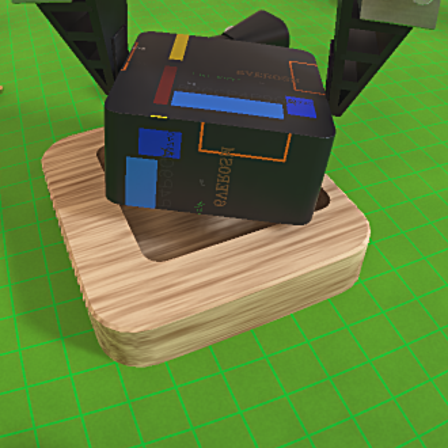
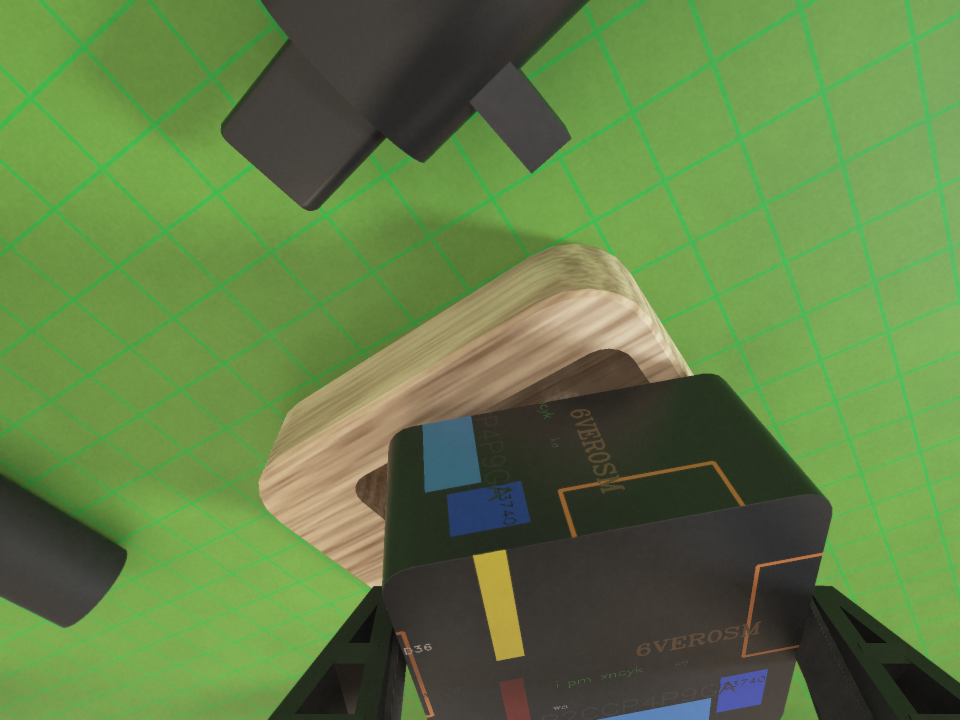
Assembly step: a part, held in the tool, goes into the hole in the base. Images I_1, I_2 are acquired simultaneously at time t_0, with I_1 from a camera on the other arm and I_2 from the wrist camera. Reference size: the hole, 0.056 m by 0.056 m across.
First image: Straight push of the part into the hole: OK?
Not yet. Swing the part's tail end 7° to the left and 3° toward the viewer, pivoting on its leading end. Turn it 27° anticlockwise, as seen from its tail end. Move the part 2 mm to the left and 2 mm toward the viewer. Then slide it straight in.

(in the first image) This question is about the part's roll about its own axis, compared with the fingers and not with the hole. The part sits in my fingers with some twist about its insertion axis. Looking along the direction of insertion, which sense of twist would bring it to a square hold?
Clockwise
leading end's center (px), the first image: (213, 156)
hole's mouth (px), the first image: (206, 173)
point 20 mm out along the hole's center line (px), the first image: (205, 116)
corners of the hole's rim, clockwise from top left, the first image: (93, 148), (247, 108), (337, 204), (148, 266)
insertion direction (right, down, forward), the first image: [0.02, 0.73, 0.68]
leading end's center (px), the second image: (568, 522)
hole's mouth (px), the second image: (555, 510)
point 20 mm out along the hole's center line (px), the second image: (568, 609)
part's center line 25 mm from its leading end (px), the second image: (609, 654)
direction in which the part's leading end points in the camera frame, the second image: [-0.11, -0.51, 0.85]
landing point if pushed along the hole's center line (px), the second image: (565, 502)
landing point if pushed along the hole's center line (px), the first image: (213, 169)
